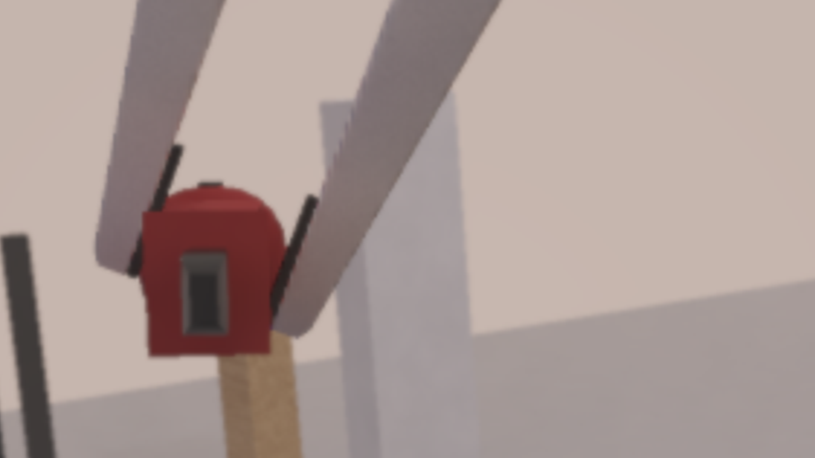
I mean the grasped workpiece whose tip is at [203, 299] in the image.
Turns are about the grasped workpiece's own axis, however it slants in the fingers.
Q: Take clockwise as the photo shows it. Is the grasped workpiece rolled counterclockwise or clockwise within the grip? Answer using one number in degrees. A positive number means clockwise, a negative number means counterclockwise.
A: -22
